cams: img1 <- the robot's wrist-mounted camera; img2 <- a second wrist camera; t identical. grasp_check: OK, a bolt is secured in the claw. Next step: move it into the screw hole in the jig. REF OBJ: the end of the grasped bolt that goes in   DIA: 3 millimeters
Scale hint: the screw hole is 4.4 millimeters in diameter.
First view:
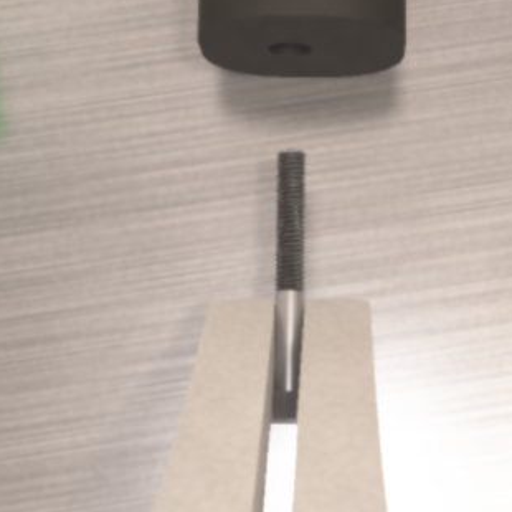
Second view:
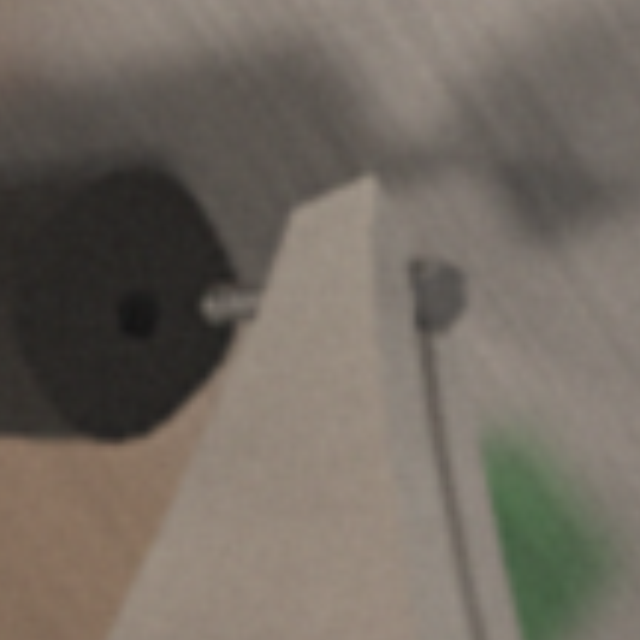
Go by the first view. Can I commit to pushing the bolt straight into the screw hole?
Yes. It's lined up and straight, so push it straight in.
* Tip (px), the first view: (291, 152)
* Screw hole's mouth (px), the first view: (290, 49)
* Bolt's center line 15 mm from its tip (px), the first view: (289, 304)
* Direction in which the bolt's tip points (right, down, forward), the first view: [-0.01, -0.97, 0.23]
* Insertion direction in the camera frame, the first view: [0.00, -0.97, 0.23]
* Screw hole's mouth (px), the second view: (139, 313)
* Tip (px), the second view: (218, 304)
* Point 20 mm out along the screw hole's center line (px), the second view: (292, 308)
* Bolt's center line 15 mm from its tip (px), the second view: (341, 299)
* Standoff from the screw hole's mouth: 1.05 cm
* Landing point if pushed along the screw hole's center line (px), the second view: (141, 307)
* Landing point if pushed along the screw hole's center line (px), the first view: (293, 50)
